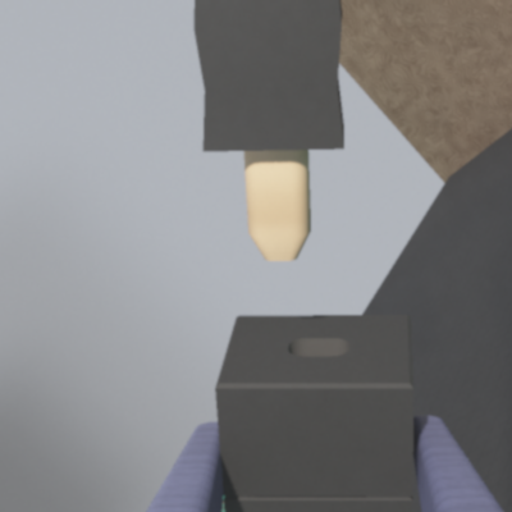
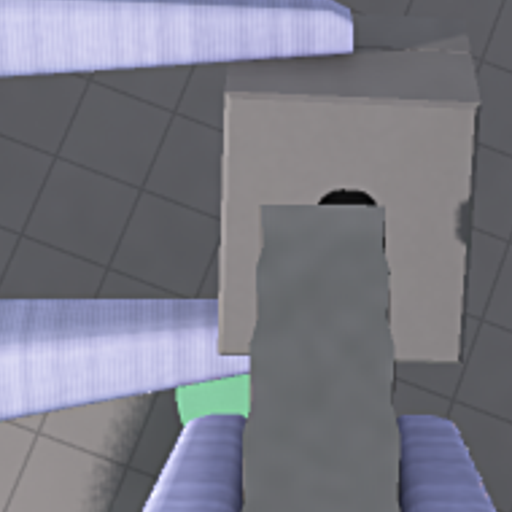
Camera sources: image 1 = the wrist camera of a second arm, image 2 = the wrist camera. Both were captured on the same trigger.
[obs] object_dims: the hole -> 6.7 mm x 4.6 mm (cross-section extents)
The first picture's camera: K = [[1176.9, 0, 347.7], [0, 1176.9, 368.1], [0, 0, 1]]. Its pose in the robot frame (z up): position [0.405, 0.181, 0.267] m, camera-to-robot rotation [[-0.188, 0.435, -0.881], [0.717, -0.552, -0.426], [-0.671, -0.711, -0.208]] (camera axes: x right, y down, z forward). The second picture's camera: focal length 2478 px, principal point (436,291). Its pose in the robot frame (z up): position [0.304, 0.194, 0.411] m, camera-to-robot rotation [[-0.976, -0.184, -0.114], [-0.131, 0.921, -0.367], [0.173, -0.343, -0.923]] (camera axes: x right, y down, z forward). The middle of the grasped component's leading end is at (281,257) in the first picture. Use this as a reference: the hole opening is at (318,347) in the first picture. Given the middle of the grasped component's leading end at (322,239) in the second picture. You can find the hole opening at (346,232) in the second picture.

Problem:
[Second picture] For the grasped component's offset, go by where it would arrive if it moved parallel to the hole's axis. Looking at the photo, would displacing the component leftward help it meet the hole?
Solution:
No
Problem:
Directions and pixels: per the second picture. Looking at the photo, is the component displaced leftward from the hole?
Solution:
Yes
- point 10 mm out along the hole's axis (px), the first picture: (316,261)
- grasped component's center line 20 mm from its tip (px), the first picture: (272,62)
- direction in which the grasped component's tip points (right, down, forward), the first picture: [0.02, 0.90, 0.44]
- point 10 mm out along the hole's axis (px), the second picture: (347,282)
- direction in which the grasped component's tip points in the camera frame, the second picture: [-0.04, -0.36, 0.93]
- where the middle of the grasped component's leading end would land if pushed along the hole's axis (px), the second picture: (323,186)
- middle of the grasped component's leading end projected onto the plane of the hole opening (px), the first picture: (285,354)
